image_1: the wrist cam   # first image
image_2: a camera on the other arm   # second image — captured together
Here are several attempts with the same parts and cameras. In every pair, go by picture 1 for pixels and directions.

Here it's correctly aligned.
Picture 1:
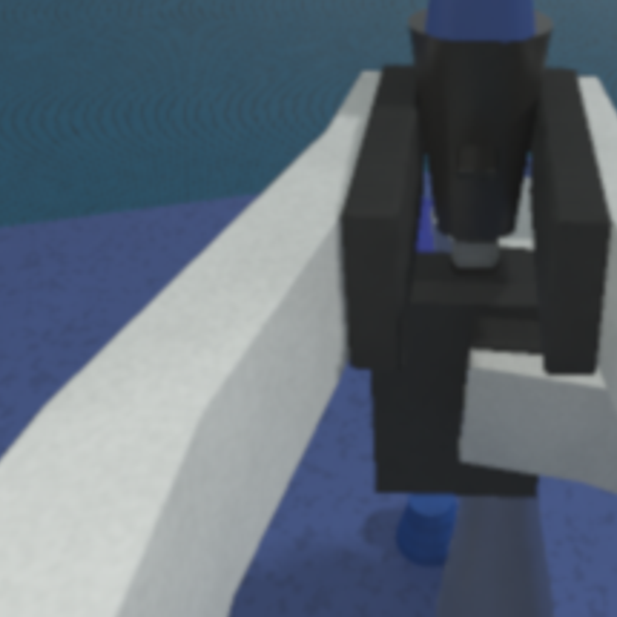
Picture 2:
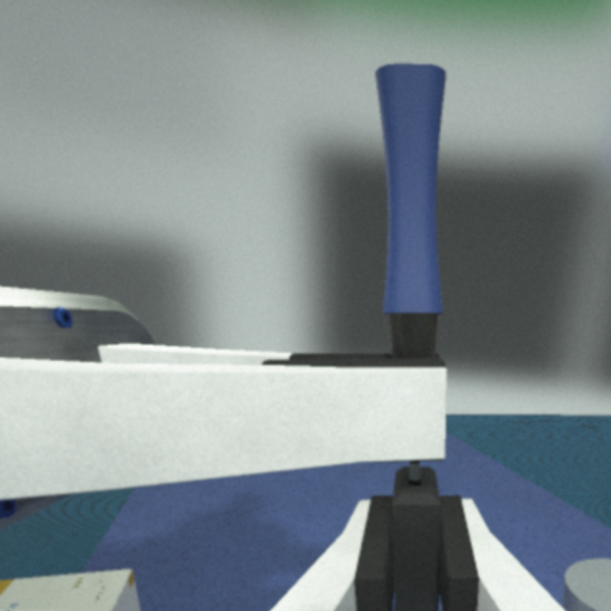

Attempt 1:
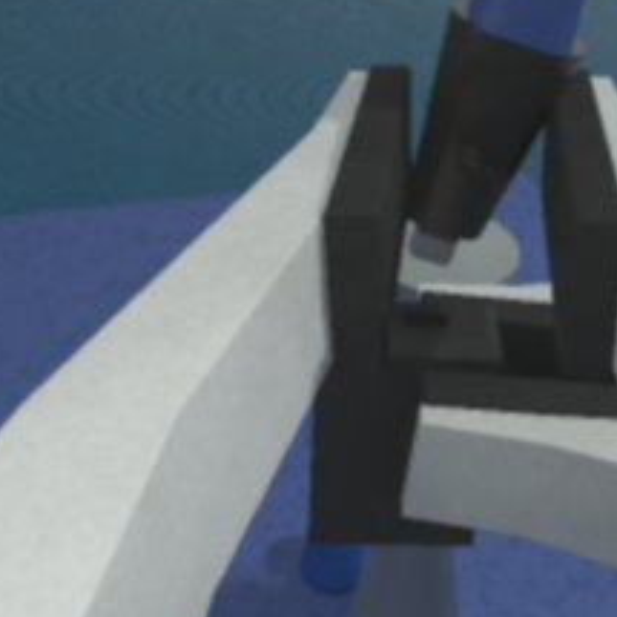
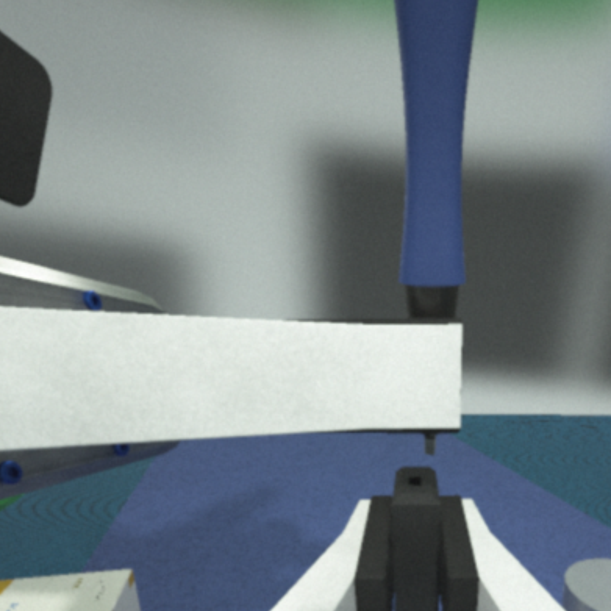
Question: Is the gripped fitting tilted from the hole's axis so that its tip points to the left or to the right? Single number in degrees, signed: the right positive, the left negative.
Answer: -13

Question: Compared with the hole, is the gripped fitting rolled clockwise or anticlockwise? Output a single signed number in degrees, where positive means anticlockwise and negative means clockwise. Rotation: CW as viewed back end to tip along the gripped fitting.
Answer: -5

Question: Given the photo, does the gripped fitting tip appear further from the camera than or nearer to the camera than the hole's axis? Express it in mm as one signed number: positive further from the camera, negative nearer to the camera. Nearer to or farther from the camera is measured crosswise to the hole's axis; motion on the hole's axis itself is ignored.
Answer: 4

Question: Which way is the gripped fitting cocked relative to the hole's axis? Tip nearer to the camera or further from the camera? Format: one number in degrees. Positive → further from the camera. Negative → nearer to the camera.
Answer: -1

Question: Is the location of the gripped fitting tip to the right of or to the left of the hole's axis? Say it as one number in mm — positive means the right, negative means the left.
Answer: 0

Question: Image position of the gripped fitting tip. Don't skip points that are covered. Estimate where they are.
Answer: [429, 256]

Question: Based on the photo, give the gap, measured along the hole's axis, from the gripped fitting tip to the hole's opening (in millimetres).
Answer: 8

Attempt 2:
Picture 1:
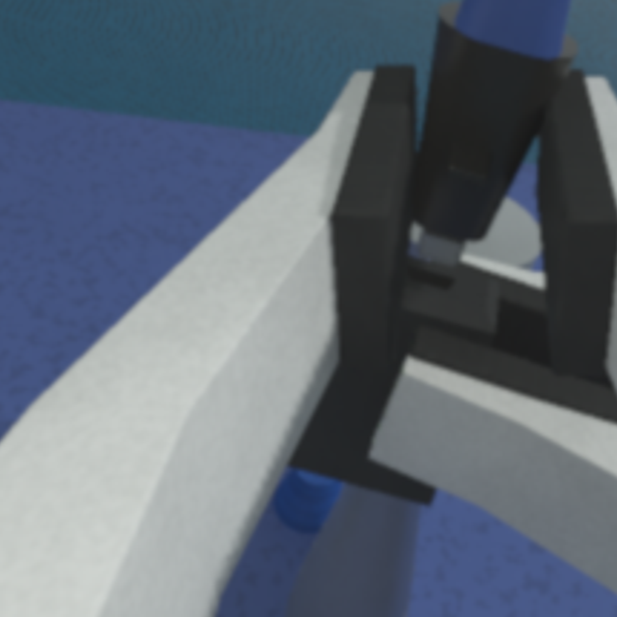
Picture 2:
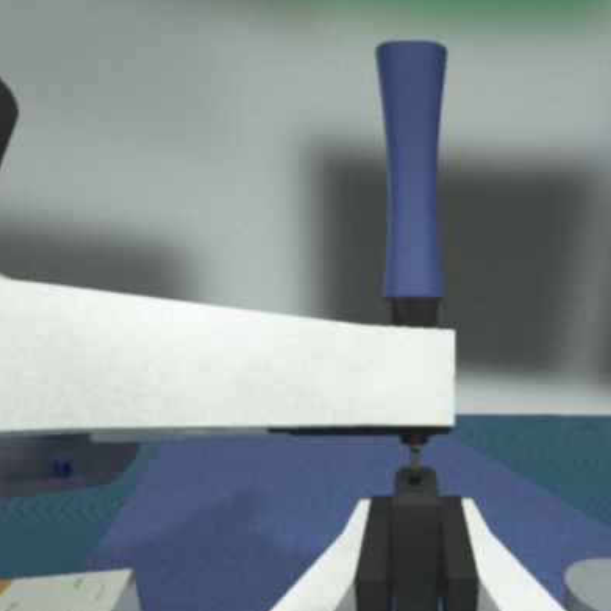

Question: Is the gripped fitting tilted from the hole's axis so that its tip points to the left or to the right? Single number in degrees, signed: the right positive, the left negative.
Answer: 0

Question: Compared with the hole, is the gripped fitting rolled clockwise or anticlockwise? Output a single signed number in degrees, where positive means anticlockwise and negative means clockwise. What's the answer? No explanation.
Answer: 0

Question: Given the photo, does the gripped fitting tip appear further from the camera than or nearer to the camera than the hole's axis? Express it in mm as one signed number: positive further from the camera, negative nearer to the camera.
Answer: 0

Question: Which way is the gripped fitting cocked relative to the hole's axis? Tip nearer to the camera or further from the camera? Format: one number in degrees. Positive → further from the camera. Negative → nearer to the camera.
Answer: 0

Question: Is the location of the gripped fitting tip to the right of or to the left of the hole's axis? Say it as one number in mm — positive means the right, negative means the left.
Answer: 0

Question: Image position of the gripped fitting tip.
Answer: [437, 256]

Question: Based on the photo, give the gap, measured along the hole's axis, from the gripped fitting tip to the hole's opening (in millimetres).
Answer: 4

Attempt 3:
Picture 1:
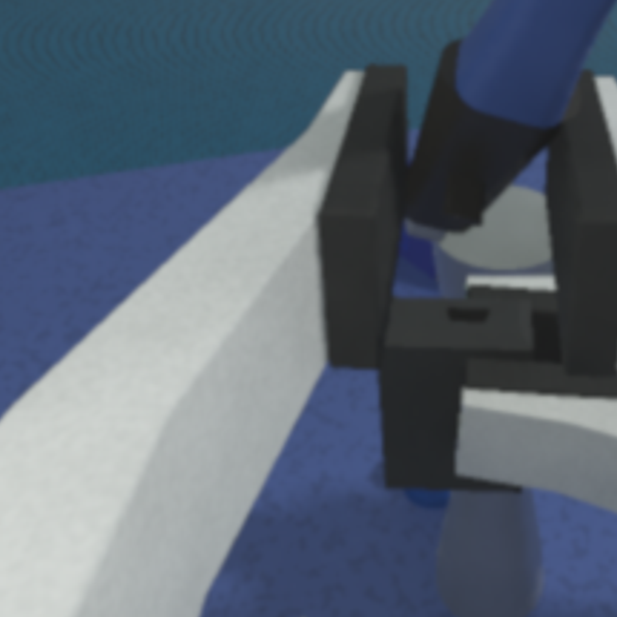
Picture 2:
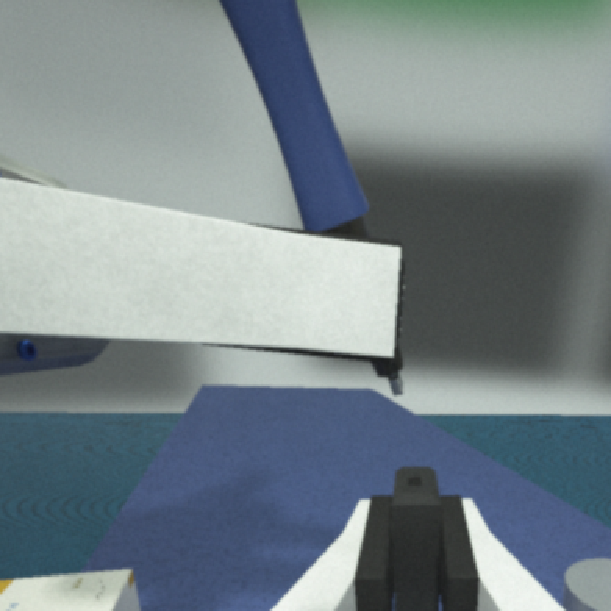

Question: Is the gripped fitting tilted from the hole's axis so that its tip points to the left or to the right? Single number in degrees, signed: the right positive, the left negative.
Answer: -17

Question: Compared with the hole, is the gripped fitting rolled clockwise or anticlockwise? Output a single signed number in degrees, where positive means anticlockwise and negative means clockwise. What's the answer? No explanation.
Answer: 0

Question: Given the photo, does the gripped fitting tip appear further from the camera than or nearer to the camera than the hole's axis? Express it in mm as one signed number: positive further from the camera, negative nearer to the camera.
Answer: -4

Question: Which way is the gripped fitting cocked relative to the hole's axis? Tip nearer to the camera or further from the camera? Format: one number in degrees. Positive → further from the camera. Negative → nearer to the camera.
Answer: 18

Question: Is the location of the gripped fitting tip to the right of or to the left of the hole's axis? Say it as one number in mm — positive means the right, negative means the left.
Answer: -7

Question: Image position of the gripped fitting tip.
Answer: [425, 231]

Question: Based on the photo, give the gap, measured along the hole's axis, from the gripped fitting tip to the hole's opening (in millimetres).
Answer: 22
